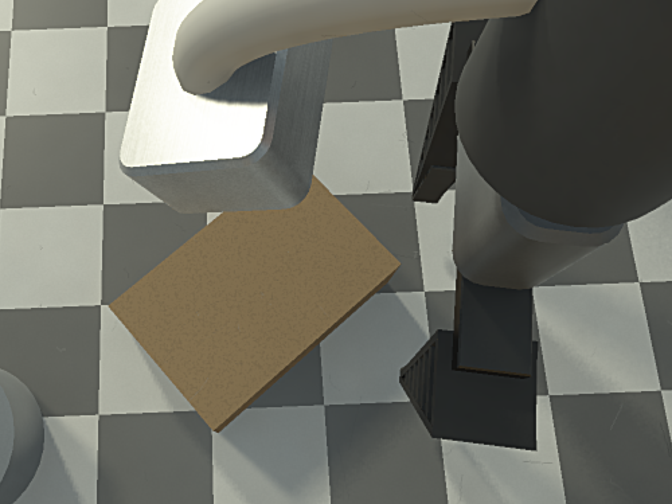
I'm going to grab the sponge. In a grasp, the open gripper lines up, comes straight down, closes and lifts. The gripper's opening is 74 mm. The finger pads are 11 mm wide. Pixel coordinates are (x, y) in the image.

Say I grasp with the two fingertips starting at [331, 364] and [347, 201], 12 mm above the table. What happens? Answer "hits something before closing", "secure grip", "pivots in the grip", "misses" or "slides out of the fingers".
slides out of the fingers
